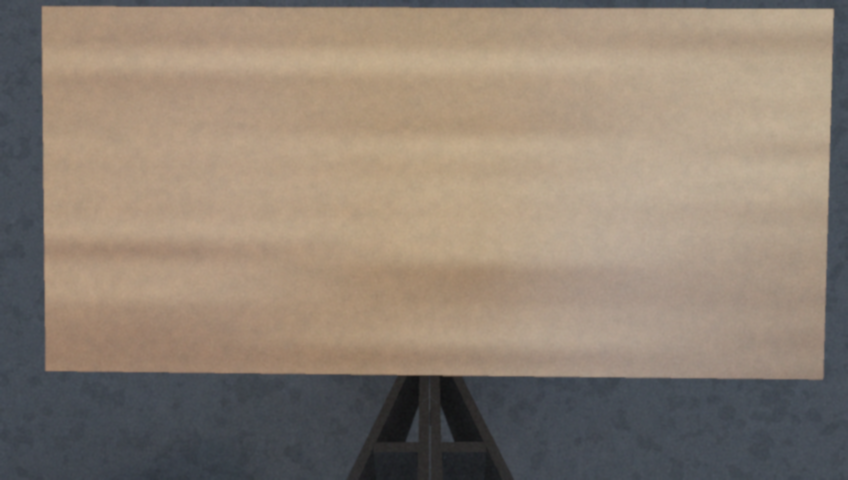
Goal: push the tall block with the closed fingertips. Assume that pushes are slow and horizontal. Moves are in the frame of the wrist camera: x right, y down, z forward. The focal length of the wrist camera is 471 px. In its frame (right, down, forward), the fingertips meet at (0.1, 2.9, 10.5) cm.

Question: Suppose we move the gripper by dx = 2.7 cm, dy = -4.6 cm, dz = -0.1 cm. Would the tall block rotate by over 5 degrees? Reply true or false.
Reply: true
